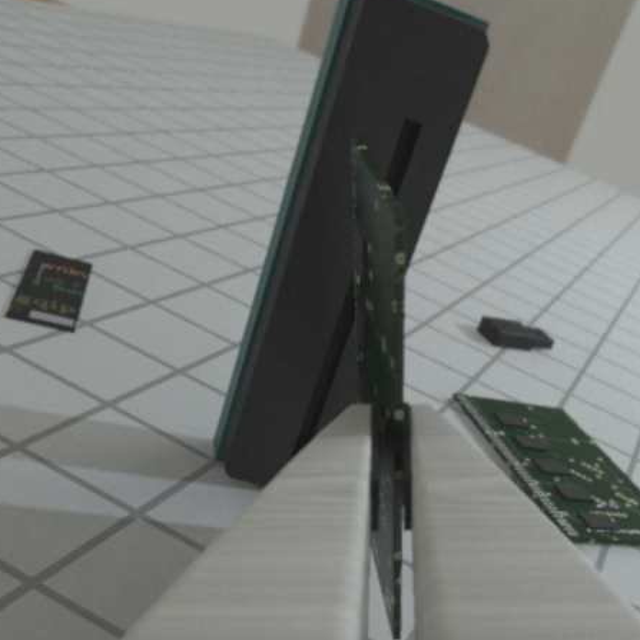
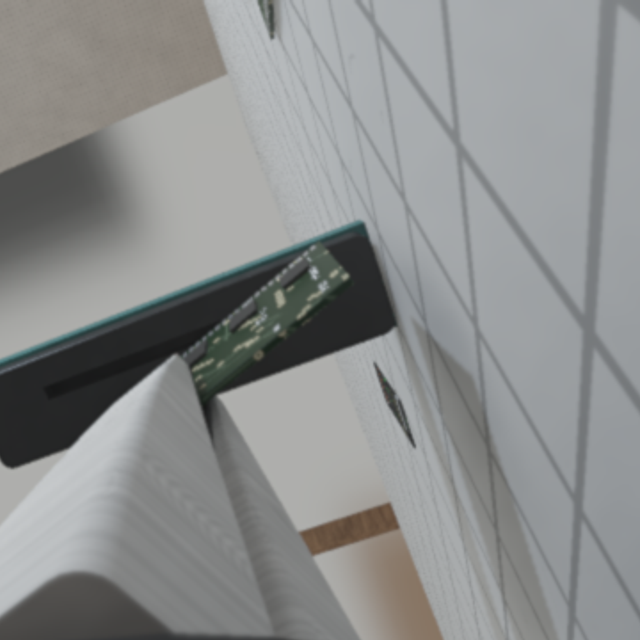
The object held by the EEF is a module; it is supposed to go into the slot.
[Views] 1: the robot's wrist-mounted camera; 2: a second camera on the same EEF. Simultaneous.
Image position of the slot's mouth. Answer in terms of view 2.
(189, 339)
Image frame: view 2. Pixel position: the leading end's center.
(187, 355)
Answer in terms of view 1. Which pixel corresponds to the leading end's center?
(359, 337)
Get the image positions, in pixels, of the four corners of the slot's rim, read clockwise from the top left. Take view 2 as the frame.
(42, 387), (340, 274), (345, 289), (48, 400)
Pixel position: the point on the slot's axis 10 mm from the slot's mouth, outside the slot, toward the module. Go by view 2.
(186, 348)
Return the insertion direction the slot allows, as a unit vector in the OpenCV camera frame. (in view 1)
[-0.21, -0.55, 0.81]
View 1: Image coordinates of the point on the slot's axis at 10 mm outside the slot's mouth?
(358, 324)
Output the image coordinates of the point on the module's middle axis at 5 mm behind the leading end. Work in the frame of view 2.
(186, 360)
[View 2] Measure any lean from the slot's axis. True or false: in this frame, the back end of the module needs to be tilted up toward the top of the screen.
True
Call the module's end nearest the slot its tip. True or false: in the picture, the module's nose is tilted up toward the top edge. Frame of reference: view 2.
True
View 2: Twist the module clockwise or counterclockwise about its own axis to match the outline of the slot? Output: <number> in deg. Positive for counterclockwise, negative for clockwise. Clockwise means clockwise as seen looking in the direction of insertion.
-19
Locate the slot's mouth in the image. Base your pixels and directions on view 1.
(350, 306)
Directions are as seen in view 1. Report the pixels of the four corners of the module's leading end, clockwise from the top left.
(351, 146), (359, 146), (365, 488), (358, 489)
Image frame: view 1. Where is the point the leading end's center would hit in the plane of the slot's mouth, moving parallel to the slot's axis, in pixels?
(347, 307)
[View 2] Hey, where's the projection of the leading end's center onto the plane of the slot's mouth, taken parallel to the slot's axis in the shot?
(191, 341)
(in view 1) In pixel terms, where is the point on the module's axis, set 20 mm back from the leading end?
(373, 381)
